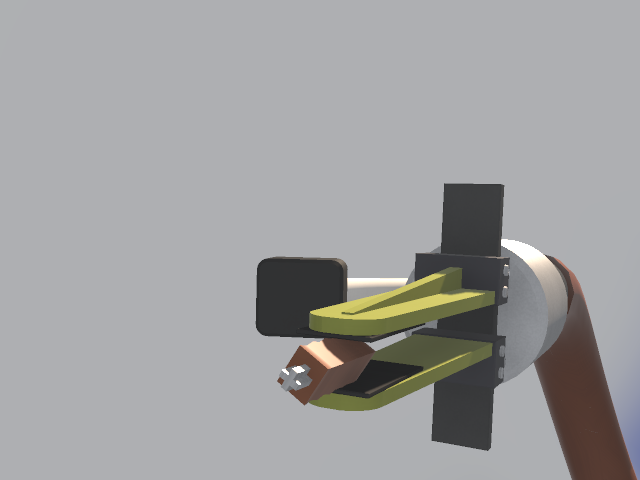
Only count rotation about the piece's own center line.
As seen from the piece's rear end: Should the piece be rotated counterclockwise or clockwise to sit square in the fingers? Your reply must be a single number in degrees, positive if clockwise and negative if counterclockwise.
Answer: 32
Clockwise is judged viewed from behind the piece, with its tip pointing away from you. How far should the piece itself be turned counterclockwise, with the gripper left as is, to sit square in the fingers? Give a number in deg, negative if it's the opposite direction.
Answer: -32
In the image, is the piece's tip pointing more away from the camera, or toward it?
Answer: toward
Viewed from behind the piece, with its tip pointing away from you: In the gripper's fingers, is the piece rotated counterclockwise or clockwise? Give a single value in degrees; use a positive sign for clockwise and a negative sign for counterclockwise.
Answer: -32
